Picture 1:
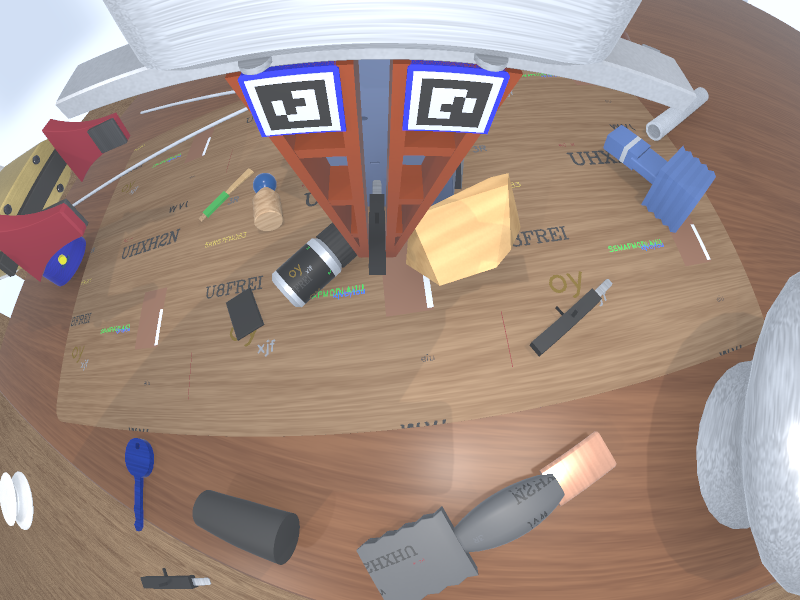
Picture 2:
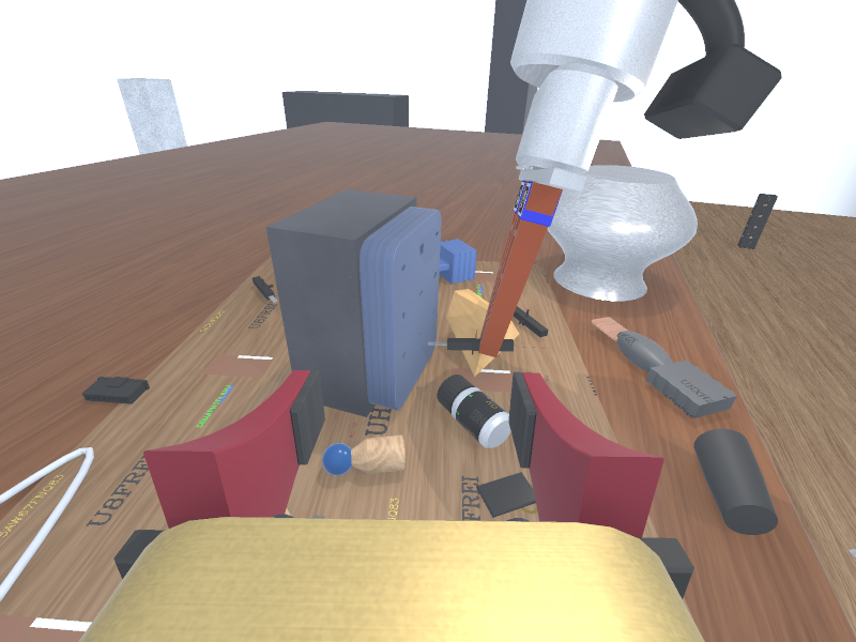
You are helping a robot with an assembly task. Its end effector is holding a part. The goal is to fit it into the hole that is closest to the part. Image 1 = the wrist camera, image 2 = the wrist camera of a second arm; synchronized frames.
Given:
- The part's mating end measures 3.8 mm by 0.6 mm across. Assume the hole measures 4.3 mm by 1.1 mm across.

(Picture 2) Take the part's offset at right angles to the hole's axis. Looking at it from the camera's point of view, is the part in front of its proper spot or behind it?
behind

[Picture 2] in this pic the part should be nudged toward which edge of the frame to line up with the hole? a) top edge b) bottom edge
a

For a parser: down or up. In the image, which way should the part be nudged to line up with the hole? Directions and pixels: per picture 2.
up

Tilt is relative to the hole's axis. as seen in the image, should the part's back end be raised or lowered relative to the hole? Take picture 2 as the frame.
it should be lowered.

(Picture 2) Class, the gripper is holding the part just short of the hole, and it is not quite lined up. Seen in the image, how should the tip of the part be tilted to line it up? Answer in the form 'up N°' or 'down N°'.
up 10°

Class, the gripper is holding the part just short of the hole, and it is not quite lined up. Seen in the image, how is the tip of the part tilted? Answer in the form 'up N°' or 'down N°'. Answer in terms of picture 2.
down 10°

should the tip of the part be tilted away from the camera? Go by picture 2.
yes
